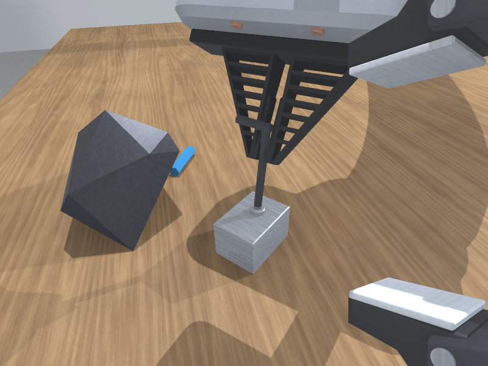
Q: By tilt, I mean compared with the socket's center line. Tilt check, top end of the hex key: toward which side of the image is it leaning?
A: Right

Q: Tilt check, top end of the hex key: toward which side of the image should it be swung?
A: Left

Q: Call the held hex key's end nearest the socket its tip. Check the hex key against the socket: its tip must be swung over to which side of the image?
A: Right

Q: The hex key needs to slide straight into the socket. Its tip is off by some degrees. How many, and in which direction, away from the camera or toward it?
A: 2 degrees, toward the camera.
